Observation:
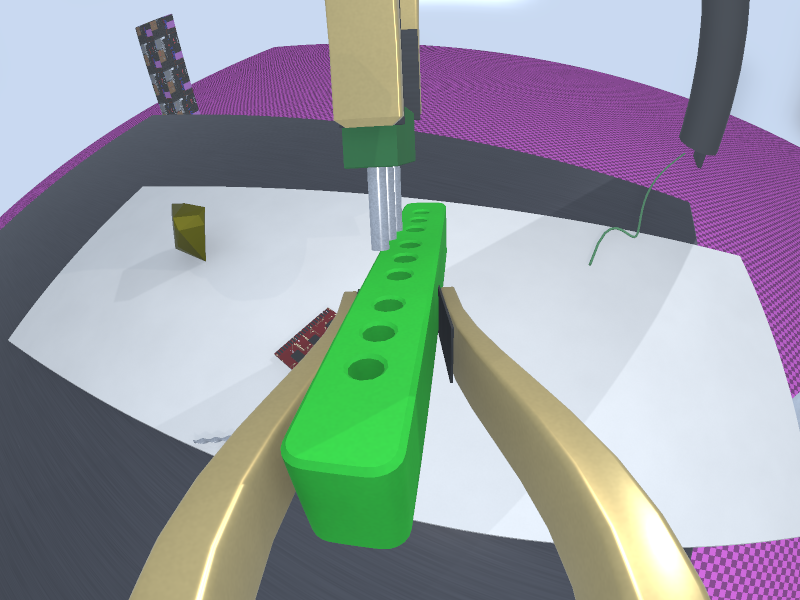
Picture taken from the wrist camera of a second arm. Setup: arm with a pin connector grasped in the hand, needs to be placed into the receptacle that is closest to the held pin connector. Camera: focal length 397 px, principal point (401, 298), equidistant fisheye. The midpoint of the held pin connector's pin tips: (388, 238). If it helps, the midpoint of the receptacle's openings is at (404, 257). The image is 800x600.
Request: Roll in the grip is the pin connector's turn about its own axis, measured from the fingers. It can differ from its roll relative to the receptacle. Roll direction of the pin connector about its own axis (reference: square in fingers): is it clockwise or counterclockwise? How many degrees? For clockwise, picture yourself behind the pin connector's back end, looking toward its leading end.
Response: 0 degrees
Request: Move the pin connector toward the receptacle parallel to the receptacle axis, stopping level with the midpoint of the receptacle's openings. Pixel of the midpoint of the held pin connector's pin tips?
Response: (389, 257)
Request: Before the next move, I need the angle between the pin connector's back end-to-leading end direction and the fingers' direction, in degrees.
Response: 6
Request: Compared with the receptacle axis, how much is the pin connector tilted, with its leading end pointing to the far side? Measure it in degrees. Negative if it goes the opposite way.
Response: -6
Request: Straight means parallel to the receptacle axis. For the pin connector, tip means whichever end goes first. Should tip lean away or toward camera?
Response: away
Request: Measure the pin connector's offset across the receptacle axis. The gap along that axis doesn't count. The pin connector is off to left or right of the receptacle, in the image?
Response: Left
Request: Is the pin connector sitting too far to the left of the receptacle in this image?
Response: Yes
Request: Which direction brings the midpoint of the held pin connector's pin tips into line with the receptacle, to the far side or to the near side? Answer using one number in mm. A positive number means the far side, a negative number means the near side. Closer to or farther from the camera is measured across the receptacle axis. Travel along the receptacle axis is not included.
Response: -1
